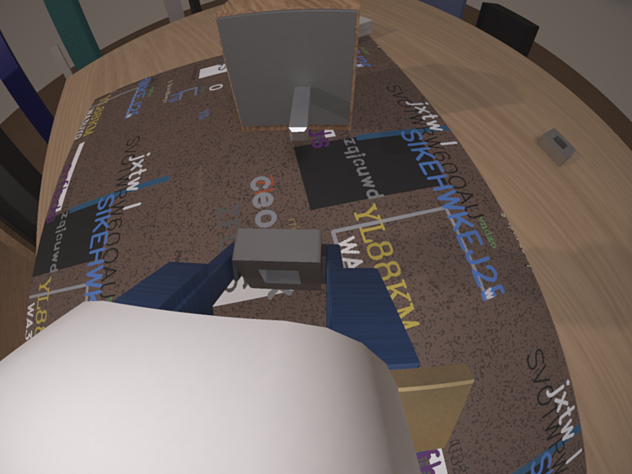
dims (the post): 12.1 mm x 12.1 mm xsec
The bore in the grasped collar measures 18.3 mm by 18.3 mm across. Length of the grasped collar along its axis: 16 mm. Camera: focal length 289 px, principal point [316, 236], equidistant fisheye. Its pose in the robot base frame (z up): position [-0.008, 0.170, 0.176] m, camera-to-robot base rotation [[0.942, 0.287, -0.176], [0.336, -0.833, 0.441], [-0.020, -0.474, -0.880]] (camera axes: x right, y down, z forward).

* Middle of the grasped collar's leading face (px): [283, 247]
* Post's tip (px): [298, 136]
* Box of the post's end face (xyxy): [291, 131, 304, 140]
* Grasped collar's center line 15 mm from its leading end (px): [280, 275]
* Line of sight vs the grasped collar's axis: 64 deg
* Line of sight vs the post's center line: 42 deg
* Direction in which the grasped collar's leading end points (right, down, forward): [0.03, -0.88, 0.47]
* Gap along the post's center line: 83.0 mm
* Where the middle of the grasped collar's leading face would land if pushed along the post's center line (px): [295, 134]

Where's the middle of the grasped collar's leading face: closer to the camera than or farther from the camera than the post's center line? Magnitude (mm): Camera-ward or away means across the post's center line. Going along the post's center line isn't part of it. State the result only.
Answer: Closer, 1.1 mm

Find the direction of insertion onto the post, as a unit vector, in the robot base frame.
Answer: [-0.31, 0.95, 0.00]

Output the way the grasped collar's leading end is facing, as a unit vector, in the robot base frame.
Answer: [-0.31, 0.95, 0.00]

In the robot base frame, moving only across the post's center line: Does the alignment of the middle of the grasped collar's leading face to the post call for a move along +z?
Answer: No

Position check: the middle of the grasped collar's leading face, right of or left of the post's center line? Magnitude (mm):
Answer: Left, 2.2 mm

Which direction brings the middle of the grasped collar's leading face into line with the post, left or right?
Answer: Right
